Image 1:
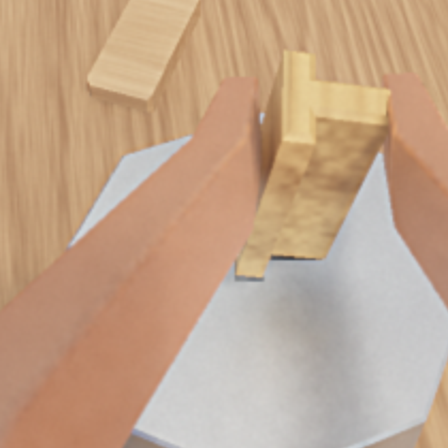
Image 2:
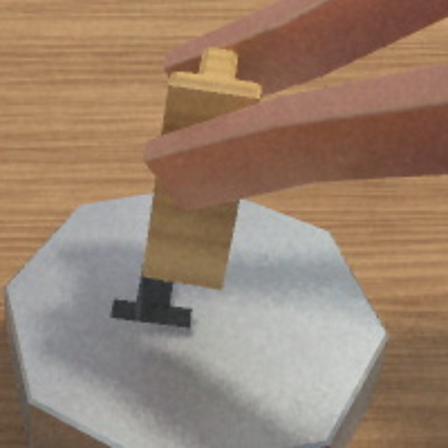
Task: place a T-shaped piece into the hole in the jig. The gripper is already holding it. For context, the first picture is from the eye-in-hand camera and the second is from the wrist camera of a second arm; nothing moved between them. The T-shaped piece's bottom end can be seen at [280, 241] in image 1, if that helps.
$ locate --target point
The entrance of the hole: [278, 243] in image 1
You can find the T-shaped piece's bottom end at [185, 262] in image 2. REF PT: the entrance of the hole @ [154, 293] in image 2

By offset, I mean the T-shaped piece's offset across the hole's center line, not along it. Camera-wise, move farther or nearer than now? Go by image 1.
Farther
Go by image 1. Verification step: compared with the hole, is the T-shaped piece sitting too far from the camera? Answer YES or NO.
NO
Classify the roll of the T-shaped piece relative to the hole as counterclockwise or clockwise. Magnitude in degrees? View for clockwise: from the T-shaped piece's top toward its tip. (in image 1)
Clockwise, 1°
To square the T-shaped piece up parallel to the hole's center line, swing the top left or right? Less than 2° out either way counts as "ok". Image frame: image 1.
Left
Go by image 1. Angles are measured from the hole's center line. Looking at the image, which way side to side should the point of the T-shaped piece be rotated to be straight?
Right
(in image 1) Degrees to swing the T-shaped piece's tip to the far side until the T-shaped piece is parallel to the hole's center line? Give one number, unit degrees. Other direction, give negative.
-3
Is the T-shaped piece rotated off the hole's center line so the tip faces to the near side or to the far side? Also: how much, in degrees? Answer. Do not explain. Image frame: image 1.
Far side, 3°
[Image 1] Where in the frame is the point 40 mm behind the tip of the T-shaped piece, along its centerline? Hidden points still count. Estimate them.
[336, 103]
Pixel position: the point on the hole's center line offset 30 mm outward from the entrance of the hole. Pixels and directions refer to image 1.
[285, 140]
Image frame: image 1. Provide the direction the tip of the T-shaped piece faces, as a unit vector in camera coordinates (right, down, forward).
[-0.22, 0.54, 0.81]
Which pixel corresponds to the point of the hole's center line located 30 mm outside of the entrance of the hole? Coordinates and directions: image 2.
[159, 179]
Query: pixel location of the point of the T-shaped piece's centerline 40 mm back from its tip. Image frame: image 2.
[216, 74]
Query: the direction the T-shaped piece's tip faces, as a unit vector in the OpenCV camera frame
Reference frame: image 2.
[-0.05, 0.82, 0.57]
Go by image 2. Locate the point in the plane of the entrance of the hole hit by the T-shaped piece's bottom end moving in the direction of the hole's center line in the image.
[182, 297]
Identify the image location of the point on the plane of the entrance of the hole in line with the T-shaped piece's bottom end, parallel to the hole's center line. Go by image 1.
[278, 271]
